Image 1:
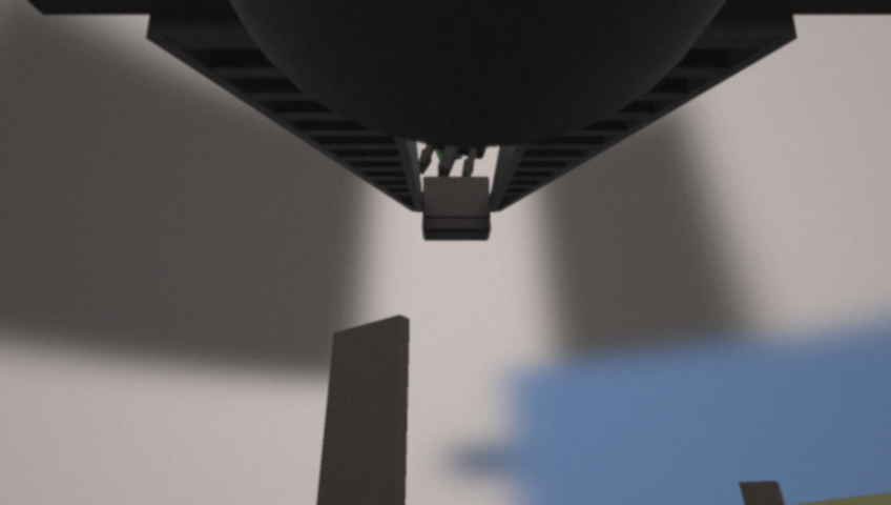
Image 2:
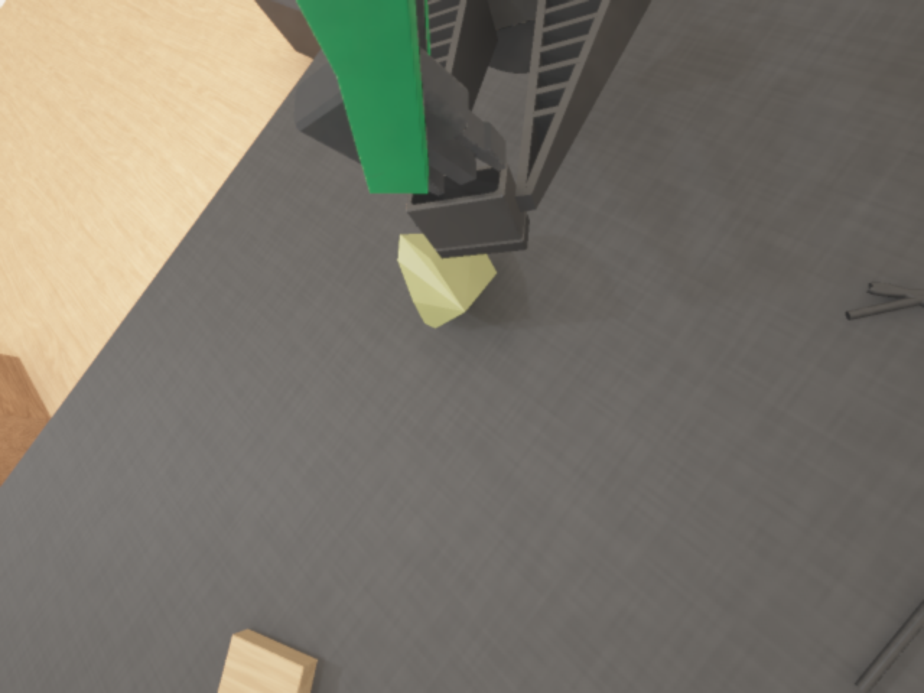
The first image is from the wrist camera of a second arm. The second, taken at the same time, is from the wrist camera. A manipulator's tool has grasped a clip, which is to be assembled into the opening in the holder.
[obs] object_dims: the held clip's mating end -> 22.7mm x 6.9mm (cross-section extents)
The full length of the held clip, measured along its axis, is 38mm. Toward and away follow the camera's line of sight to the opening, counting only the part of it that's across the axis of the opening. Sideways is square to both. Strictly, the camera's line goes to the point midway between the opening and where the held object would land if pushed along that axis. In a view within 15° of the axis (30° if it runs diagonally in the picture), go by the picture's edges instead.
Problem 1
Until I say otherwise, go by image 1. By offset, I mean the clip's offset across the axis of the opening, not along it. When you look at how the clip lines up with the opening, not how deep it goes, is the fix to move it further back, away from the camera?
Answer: Yes
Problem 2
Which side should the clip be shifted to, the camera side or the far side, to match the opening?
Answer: The far side, 0.7 mm.
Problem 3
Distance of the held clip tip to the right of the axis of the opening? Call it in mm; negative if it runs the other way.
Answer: -5.4
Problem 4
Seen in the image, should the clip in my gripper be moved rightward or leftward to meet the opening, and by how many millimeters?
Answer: Rightward, 5.4 mm
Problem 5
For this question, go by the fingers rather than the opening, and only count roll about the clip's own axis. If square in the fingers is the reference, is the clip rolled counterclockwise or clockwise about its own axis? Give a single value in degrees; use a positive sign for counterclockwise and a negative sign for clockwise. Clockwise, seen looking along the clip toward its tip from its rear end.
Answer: -10
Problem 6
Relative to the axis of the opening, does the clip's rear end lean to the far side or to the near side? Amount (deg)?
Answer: far side, 14 degrees
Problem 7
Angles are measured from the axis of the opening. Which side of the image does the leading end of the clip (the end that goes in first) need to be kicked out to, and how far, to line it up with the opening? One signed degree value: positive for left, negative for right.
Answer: -16°
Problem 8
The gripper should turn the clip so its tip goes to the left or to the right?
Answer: So the tip goes to the right.
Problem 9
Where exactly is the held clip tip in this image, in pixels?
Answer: [442, 173]
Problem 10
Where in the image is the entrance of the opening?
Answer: [455, 182]
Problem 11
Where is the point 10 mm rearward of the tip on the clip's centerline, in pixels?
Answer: [449, 156]
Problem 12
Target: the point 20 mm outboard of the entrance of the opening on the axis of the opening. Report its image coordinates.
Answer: [455, 140]
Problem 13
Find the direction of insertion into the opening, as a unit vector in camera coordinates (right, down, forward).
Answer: [0.00, 0.94, -0.35]
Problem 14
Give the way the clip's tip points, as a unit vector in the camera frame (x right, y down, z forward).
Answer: [-0.28, 0.79, -0.54]
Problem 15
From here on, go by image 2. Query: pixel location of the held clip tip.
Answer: [469, 169]
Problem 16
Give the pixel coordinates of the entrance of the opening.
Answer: [454, 186]
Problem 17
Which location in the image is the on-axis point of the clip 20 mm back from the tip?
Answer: [409, 127]
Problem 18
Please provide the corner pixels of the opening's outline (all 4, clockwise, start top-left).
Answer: [414, 181], [501, 165], [498, 191], [410, 205]
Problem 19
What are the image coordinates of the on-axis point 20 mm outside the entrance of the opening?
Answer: [418, 122]
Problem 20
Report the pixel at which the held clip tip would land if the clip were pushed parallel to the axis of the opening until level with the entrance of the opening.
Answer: [475, 180]
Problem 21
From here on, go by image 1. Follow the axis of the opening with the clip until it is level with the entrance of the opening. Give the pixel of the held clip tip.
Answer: [442, 181]
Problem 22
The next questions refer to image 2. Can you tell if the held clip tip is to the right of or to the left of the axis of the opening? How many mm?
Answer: right, 5.1 mm
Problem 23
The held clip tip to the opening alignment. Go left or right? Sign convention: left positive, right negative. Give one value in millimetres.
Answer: 5.1
